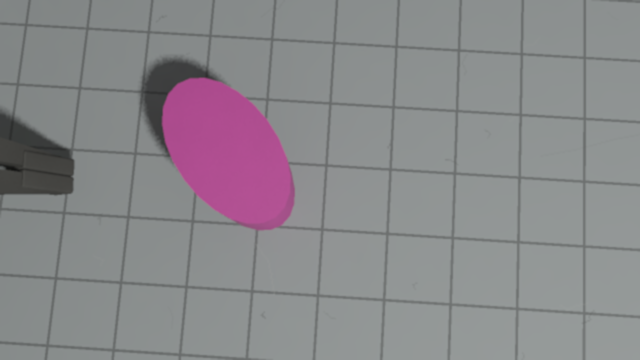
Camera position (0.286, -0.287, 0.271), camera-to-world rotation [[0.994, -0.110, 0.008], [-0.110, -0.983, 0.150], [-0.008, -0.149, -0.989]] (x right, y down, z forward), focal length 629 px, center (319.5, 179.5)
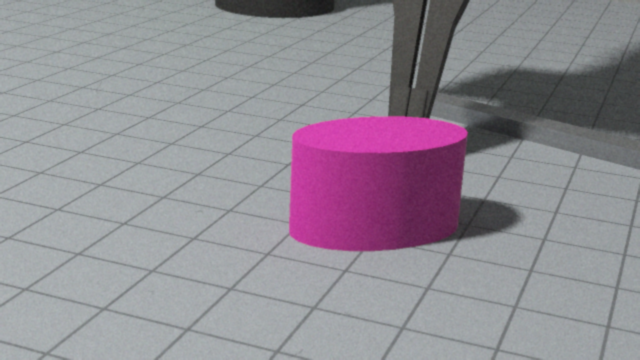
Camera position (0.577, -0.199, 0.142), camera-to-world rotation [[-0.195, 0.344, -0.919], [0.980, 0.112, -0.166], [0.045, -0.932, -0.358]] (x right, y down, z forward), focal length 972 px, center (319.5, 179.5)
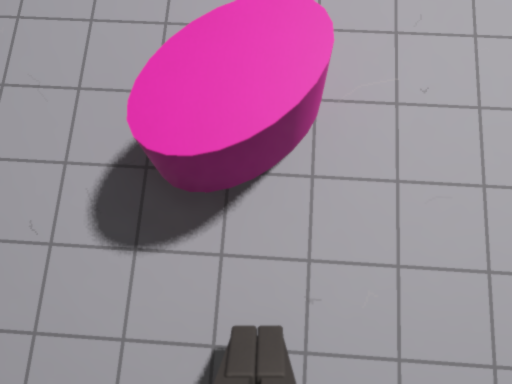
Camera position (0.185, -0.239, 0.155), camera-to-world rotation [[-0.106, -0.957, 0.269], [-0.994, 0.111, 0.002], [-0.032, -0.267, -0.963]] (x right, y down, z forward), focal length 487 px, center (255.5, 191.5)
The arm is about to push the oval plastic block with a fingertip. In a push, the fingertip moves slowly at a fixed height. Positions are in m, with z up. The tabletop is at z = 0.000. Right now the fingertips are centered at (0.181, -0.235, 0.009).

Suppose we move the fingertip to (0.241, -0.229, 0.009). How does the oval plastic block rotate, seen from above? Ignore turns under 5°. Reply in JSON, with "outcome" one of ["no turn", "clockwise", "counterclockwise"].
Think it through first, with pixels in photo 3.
The push goes from (257, 343) to (221, 152).
In photo 3, it goes mostly up.
The center of mass is at (236, 99). Projected to the push's height, it's at (238, 112).
The push's line passes left of the center of mass.
Pushing up, left of the center of mass, turns it clockwise.
Answer: {"outcome": "clockwise"}

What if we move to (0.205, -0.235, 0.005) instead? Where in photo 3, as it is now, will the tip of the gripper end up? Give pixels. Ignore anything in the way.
(249, 261)

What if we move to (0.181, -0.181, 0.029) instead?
(39, 370)

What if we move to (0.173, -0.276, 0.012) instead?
(407, 357)
